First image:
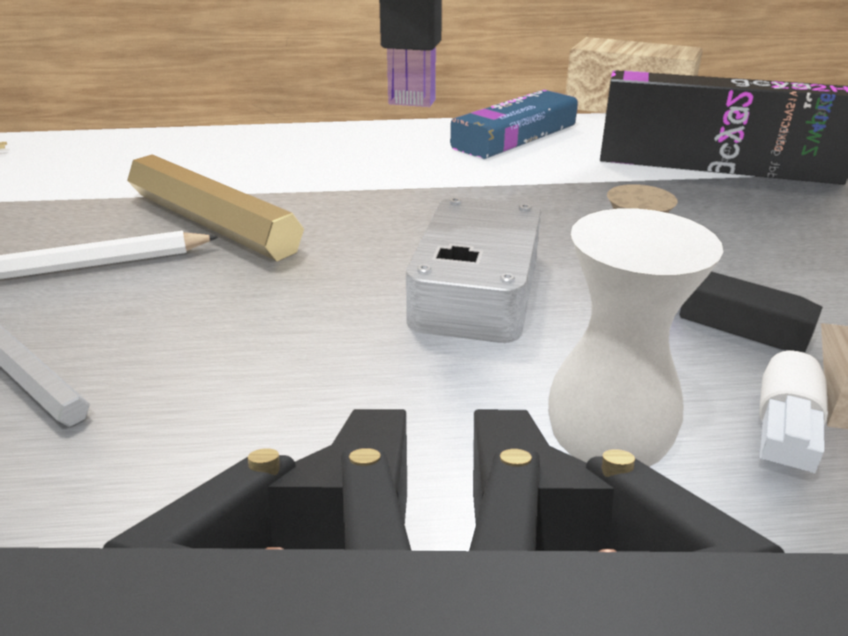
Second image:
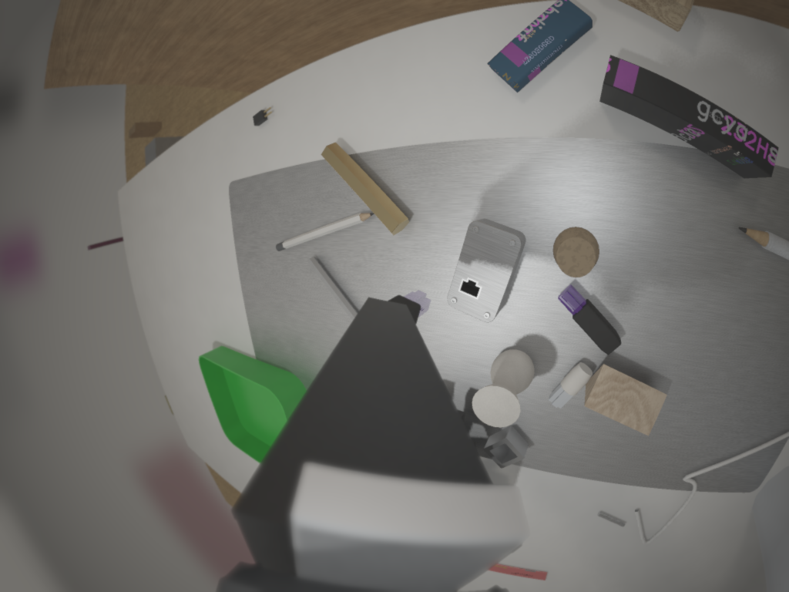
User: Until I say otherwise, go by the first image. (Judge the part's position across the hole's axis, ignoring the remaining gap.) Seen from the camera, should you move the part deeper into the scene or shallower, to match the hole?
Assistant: Shallower
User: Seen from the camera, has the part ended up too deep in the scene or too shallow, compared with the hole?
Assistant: Too deep
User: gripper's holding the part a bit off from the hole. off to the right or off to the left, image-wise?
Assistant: to the left
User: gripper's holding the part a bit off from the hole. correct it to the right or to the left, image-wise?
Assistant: to the right
